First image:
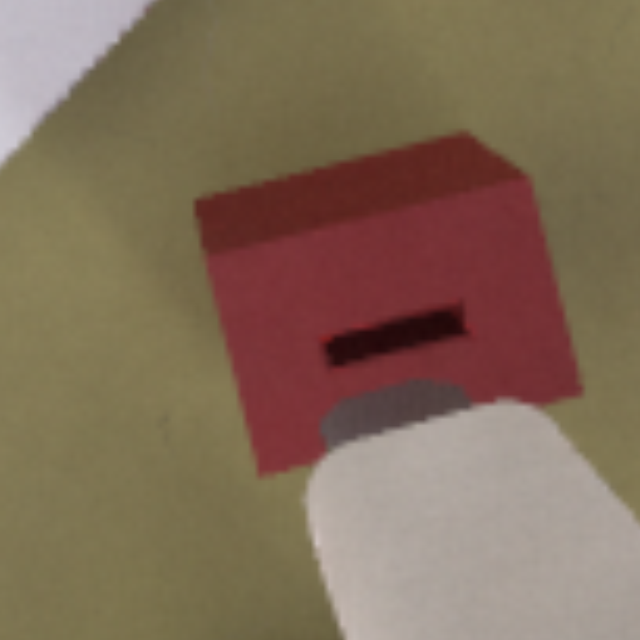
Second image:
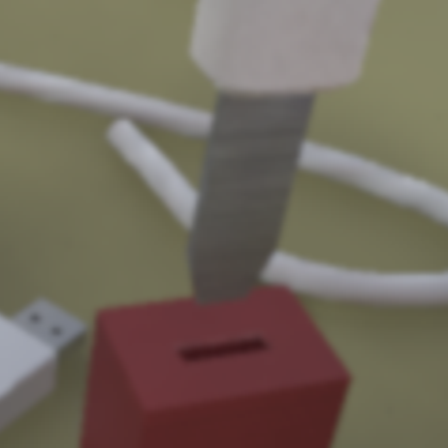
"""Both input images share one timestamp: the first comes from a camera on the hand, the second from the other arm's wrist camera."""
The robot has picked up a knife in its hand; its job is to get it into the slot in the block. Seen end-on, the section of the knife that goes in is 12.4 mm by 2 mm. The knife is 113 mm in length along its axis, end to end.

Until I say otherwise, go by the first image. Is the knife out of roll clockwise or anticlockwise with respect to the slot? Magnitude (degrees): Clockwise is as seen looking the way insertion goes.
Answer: 1° anticlockwise
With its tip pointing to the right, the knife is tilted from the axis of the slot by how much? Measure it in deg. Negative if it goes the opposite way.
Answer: -1
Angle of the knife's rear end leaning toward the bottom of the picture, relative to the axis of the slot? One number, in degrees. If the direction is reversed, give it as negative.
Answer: 0
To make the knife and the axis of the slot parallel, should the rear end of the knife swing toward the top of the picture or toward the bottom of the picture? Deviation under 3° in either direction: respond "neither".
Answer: neither
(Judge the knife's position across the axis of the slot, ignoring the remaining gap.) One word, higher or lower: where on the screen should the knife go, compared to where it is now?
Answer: higher
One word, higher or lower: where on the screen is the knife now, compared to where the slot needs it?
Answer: lower
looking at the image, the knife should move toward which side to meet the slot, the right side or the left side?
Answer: the right side
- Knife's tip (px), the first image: (380, 394)
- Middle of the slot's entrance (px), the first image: (397, 337)
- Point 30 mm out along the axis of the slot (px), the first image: (441, 410)
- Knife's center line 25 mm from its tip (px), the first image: (421, 466)
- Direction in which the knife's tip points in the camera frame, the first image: [-0.05, -0.02, 1.00]
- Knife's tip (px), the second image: (220, 299)
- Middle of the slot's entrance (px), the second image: (224, 346)
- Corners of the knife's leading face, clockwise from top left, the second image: (195, 300), (243, 294), (246, 298), (198, 305)
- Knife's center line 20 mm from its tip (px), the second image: (248, 176)
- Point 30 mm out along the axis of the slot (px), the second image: (261, 171)
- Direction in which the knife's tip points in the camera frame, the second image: [-0.11, 0.82, 0.56]
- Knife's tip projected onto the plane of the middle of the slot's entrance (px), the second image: (208, 360)
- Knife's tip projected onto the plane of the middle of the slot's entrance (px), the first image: (367, 368)
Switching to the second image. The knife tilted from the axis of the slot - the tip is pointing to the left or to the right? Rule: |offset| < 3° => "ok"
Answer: ok
